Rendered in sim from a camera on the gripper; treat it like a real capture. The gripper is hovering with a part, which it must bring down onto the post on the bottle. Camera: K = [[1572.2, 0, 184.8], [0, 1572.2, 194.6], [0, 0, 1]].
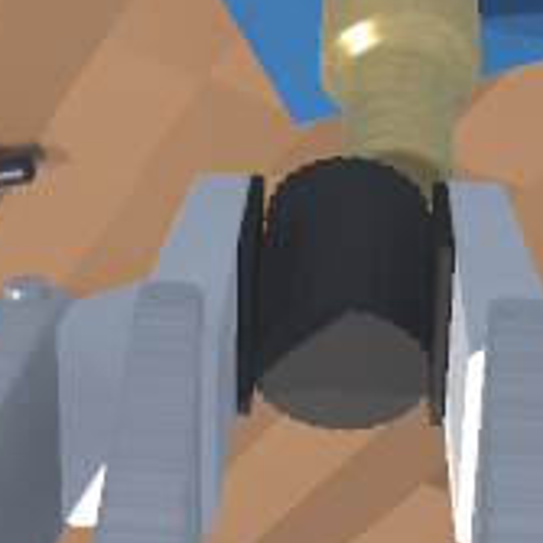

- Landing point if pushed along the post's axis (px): x=349, y=184
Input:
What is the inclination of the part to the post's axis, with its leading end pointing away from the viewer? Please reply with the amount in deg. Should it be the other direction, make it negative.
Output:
+6
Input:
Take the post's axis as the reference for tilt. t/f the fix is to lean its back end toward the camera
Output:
false
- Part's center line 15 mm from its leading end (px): x=343, y=299
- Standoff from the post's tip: 6.1 mm
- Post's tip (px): x=397, y=185
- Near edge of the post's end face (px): x=399, y=146
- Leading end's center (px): x=348, y=218
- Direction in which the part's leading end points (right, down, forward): [0.11, -0.67, 0.74]
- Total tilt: 6 deg
